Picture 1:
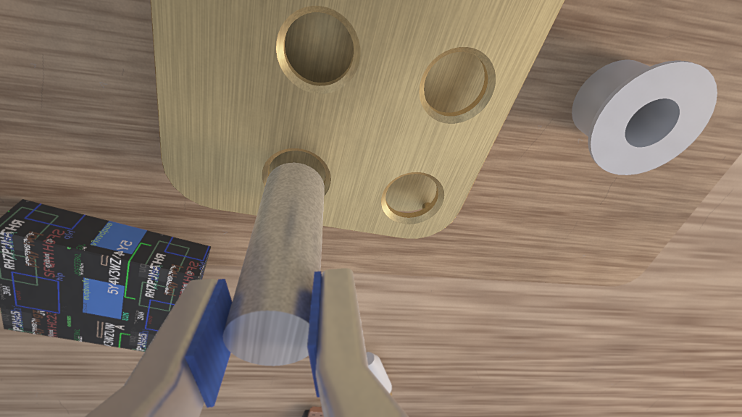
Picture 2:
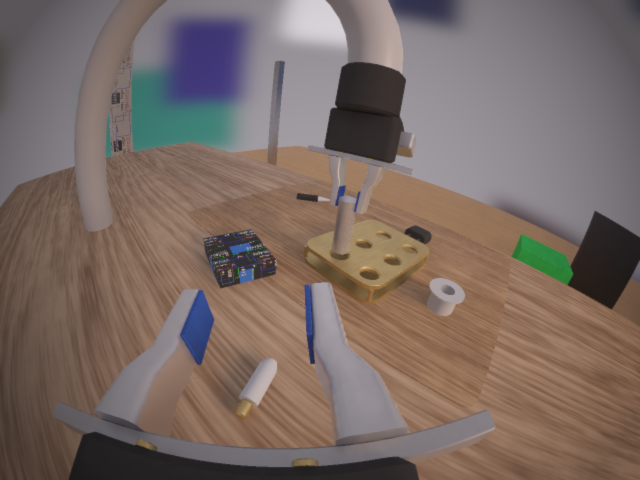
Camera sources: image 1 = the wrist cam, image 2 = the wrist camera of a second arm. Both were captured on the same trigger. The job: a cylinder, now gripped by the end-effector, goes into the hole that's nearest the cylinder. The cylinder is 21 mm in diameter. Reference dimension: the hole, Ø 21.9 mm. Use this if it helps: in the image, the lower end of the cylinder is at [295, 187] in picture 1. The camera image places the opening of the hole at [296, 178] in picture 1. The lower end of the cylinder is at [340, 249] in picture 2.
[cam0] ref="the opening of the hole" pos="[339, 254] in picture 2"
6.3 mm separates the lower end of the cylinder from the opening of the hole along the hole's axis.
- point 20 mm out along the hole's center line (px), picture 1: [291, 210]
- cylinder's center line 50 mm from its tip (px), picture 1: [278, 293]
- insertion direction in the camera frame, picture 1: [-0.07, -0.59, 0.81]
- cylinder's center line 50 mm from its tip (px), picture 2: [346, 210]
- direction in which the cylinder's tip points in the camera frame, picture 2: [-0.11, 0.87, 0.48]
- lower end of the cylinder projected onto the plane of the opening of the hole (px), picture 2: [339, 254]
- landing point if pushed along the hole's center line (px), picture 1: [297, 178]
